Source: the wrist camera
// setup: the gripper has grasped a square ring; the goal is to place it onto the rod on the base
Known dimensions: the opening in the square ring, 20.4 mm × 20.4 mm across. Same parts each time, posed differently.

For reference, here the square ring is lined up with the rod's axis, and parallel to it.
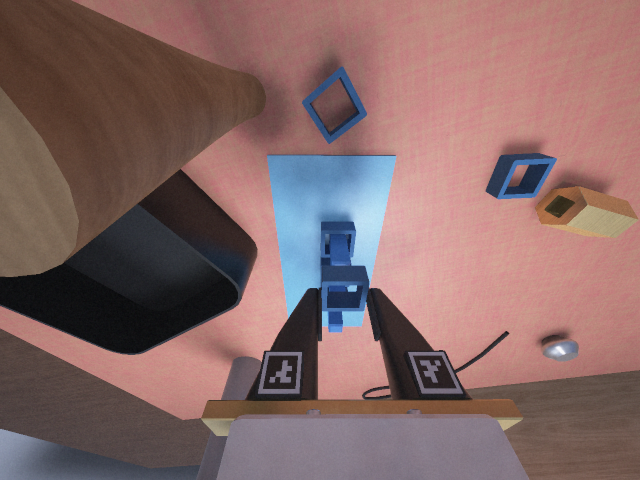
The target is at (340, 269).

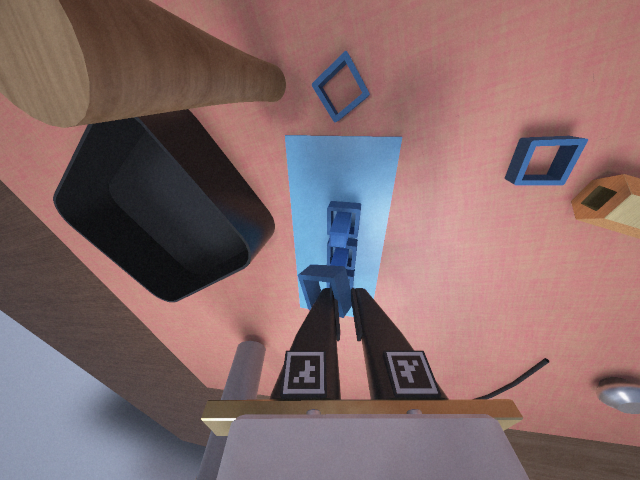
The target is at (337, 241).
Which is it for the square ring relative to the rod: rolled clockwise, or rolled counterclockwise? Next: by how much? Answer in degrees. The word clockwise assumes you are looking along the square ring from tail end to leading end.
counterclockwise, 18°

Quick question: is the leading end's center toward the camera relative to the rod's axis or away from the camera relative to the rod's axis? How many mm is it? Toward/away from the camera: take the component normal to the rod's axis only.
away, 12.7 mm

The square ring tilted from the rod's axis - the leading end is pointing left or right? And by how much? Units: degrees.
right, 20°

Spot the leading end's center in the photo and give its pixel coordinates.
(331, 283)

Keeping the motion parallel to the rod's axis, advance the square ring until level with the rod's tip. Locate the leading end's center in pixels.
(338, 255)

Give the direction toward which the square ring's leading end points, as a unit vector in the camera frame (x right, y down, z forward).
[0.54, -0.39, 0.75]

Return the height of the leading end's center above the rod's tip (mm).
30.7 mm

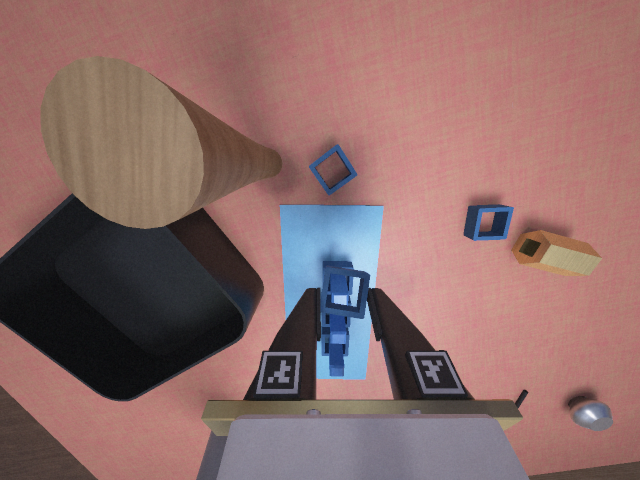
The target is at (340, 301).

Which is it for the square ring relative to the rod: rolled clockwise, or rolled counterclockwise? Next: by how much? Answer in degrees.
clockwise, 8°

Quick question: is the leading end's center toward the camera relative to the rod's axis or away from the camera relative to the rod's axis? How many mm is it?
toward, 19.4 mm

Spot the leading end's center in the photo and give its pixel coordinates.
(343, 288)

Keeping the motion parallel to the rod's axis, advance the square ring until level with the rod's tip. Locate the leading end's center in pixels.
(341, 277)

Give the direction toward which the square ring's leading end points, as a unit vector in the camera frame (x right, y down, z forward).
[0.04, 0.04, 1.00]

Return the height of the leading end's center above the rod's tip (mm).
14.7 mm

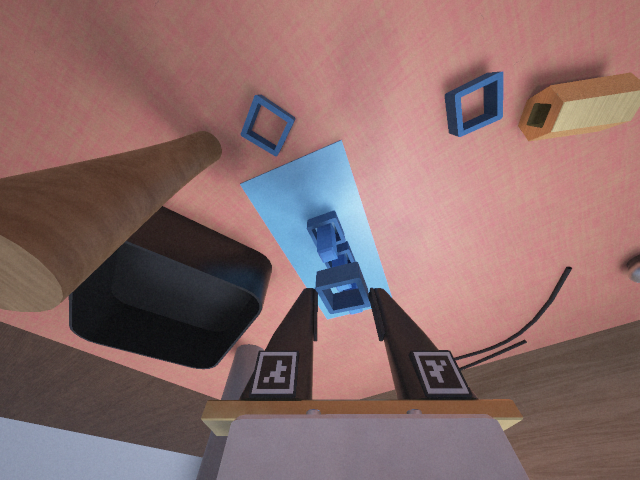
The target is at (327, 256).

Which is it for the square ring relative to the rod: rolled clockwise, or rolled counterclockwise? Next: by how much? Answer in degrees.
clockwise, 1°

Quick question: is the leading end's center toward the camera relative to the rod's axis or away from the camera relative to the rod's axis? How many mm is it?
toward, 2.0 mm

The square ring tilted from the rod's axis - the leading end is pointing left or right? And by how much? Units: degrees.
right, 3°

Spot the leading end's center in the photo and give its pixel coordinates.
(342, 280)

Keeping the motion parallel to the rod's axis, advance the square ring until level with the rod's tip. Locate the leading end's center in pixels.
(339, 253)

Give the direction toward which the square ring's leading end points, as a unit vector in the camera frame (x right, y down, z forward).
[0.04, -0.59, 0.81]

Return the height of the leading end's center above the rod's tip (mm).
28.1 mm

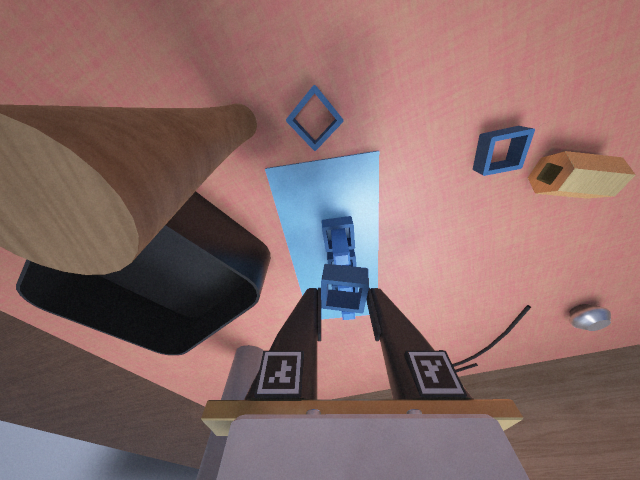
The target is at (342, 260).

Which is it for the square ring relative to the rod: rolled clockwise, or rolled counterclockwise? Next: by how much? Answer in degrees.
clockwise, 9°

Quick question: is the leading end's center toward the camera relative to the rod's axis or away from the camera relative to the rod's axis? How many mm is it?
toward, 5.9 mm

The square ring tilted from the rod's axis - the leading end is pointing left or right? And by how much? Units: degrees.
right, 8°

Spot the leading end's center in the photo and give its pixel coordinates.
(344, 280)

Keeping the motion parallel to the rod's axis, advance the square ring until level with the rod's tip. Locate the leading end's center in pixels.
(341, 254)

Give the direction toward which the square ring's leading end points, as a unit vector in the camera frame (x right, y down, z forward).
[0.14, -0.59, 0.79]

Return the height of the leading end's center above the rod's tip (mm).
26.6 mm

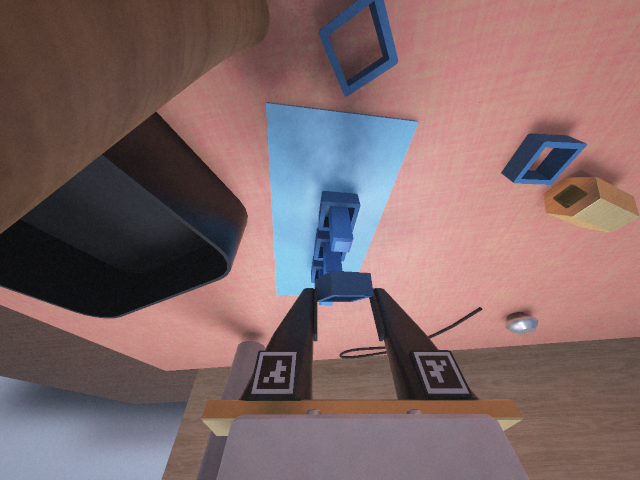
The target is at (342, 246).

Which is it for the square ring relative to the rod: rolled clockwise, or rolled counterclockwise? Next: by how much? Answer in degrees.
clockwise, 15°

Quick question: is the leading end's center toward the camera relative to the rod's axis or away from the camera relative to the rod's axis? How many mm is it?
away, 12.4 mm

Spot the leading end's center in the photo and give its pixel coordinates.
(341, 277)

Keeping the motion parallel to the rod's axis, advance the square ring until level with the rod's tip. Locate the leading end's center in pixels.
(339, 259)

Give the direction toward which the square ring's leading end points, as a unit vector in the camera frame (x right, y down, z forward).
[-0.04, -0.92, 0.39]

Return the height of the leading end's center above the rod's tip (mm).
14.3 mm

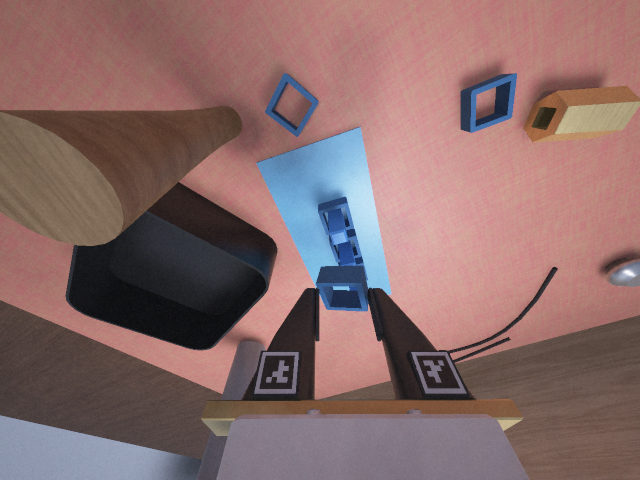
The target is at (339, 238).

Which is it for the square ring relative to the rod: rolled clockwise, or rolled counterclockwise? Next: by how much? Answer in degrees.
clockwise, 3°

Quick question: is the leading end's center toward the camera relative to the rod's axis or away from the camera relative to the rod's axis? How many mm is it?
away, 4.5 mm

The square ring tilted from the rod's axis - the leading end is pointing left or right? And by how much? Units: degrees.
right, 14°

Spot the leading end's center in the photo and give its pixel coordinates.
(345, 280)

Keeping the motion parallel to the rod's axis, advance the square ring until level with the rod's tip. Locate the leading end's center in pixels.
(340, 242)

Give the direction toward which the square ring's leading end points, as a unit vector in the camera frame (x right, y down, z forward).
[0.22, -0.63, 0.74]

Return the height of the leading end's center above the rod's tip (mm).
41.0 mm

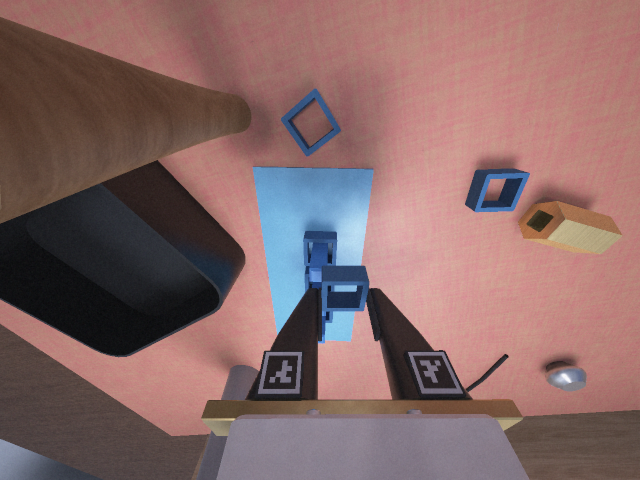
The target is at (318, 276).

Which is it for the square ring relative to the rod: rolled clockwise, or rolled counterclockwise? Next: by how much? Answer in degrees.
0°

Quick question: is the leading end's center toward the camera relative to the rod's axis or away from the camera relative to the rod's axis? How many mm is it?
toward, 5.0 mm

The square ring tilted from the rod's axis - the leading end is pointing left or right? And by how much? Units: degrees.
left, 3°

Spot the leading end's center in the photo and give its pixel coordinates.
(342, 280)

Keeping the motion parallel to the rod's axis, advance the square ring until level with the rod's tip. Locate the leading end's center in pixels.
(341, 271)

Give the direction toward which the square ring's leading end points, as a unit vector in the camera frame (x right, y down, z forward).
[0.00, -0.58, 0.82]

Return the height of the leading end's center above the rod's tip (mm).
9.5 mm
